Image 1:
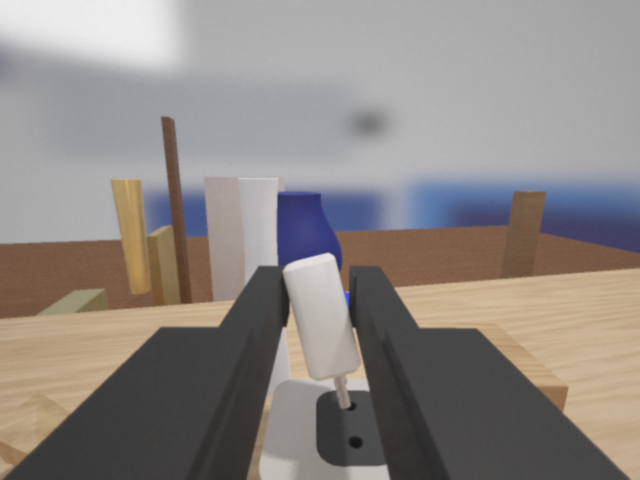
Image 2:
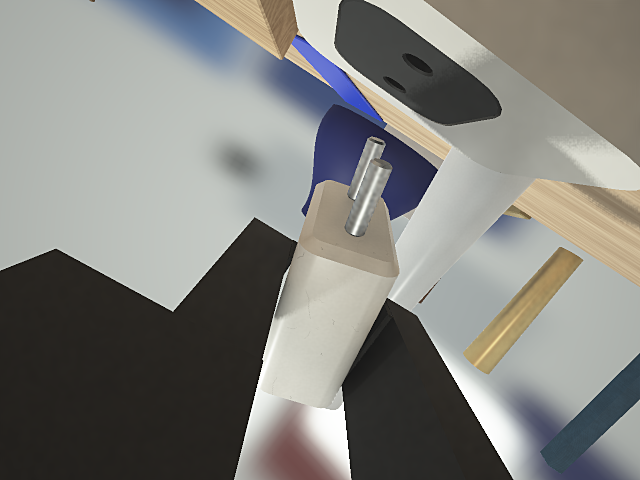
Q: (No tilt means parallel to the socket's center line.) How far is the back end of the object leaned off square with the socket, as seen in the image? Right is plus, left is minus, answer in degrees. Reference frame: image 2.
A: 13°

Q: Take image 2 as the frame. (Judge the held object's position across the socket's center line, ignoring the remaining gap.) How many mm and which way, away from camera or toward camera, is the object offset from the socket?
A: 0.9 mm away from the camera.

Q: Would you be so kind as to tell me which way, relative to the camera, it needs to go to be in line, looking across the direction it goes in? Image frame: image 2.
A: Toward the camera

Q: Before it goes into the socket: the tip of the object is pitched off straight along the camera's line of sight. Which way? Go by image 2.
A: Toward the lens

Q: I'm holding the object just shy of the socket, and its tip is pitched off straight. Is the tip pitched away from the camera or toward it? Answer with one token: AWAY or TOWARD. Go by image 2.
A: TOWARD

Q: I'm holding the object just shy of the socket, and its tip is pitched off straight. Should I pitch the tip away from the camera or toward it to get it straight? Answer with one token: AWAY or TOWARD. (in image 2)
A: AWAY

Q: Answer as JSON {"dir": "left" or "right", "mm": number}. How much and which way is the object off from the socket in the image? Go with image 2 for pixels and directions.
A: {"dir": "right", "mm": 3.8}
